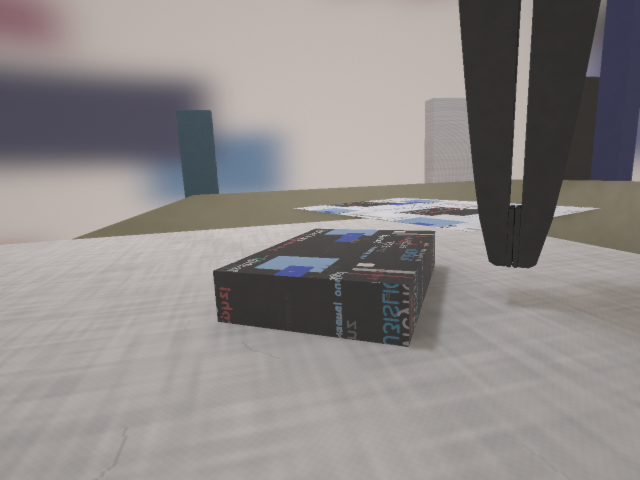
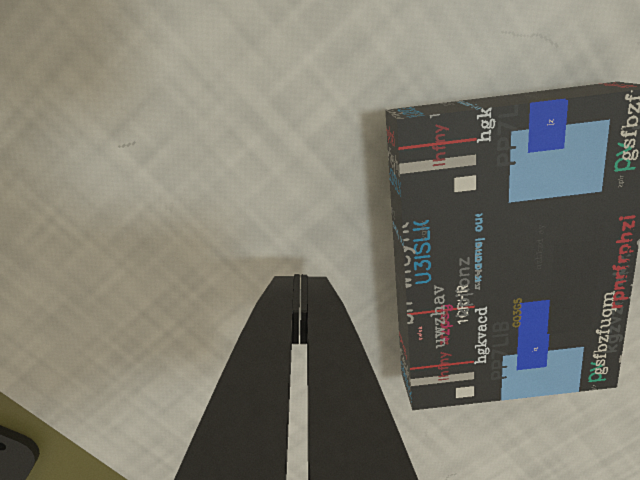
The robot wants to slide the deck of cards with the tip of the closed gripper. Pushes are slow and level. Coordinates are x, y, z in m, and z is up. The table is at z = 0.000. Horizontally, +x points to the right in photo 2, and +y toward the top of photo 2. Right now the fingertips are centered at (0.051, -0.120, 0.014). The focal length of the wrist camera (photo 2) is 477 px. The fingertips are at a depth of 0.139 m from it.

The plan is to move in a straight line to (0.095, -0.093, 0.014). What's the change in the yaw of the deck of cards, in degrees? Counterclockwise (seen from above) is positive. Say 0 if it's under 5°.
-24

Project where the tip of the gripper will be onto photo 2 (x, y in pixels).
(462, 199)

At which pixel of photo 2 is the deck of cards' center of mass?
(508, 256)
